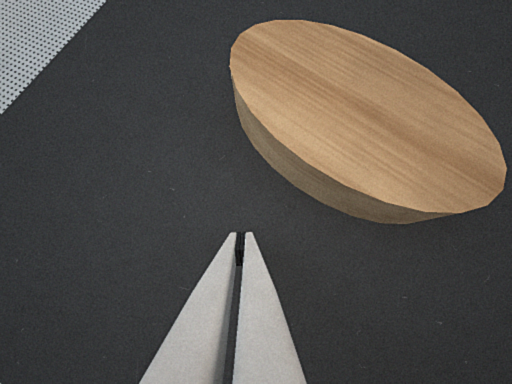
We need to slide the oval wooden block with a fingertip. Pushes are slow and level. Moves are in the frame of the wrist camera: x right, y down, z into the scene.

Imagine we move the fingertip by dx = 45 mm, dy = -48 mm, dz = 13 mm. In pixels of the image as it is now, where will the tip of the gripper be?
(318, 154)

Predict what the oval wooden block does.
It slides along with almost no turn.
